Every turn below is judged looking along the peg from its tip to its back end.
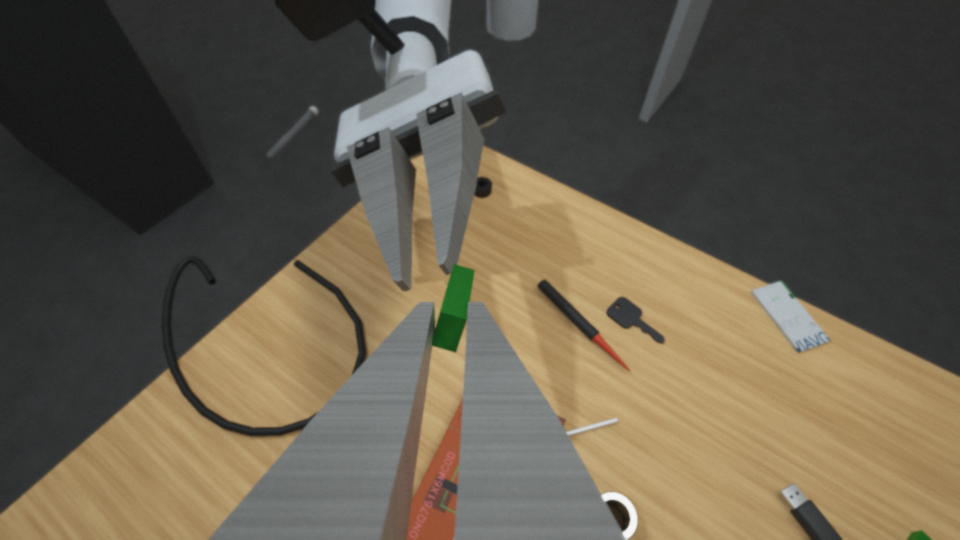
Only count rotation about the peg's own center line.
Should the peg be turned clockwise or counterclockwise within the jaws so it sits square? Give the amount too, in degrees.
16.8 degrees clockwise
